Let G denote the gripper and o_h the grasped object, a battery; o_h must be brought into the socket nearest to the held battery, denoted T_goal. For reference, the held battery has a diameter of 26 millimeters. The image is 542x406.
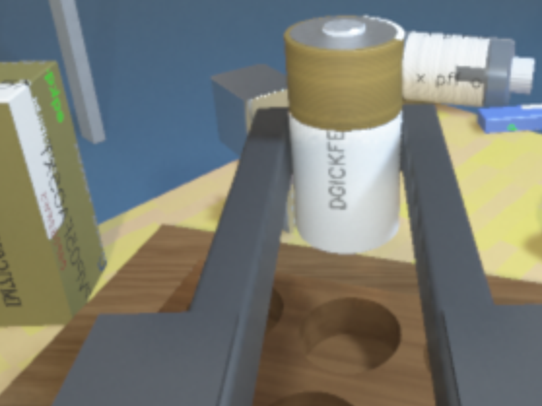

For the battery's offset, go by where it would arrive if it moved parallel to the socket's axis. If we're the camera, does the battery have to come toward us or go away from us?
toward us
